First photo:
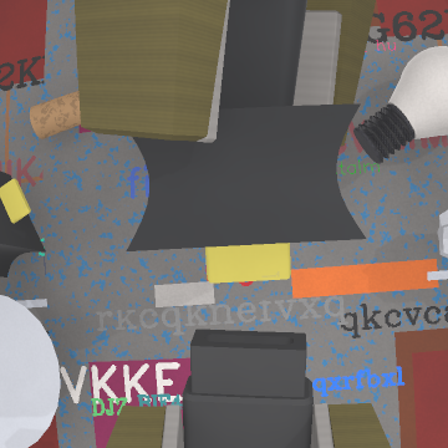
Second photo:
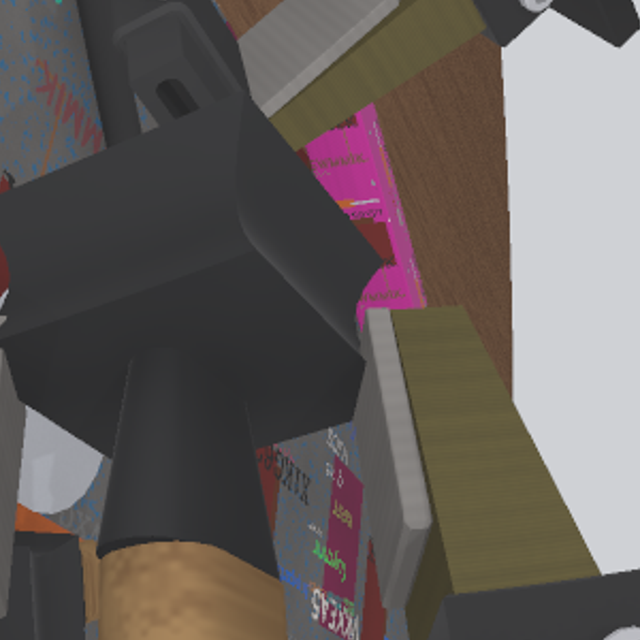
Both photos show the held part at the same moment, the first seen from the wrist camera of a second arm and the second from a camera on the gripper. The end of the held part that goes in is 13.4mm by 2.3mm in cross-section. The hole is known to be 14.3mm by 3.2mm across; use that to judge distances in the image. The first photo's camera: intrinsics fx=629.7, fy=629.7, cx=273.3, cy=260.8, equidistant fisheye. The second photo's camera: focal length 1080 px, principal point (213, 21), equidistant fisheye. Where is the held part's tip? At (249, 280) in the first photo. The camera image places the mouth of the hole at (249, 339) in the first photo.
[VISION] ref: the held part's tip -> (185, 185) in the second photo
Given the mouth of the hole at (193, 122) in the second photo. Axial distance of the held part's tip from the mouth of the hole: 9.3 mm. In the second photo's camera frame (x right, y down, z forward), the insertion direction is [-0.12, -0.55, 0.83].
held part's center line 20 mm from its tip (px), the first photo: (242, 154)
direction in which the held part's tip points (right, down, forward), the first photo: [0.05, 0.99, 0.13]
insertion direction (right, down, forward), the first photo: [-0.03, 0.96, 0.27]
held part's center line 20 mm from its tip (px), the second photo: (189, 338)
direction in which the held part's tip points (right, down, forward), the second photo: [-0.03, -0.66, 0.75]
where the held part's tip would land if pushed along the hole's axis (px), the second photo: (177, 132)
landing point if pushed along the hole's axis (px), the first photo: (248, 334)

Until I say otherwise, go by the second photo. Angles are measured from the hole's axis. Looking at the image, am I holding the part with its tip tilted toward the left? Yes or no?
No

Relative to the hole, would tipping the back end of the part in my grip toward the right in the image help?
Yes

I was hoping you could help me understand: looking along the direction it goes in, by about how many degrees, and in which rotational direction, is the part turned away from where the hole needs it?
3° counterclockwise

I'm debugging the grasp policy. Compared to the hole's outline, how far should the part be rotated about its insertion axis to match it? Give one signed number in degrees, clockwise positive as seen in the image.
3°

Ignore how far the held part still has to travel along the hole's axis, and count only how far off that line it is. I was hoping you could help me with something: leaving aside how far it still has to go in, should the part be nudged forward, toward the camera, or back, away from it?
forward

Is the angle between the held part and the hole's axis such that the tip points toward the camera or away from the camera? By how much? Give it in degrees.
7 degrees toward

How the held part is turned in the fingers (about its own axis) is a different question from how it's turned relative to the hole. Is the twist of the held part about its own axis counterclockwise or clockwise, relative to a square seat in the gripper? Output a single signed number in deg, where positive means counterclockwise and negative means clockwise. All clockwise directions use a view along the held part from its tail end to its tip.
31
